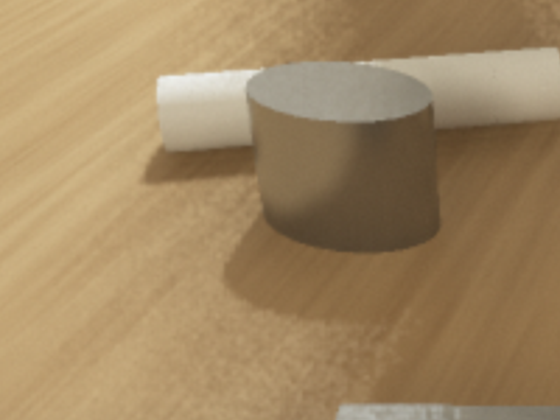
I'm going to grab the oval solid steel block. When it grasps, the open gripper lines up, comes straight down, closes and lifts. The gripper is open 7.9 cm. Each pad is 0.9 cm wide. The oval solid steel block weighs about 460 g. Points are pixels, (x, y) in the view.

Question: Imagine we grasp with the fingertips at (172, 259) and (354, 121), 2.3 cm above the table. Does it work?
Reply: No
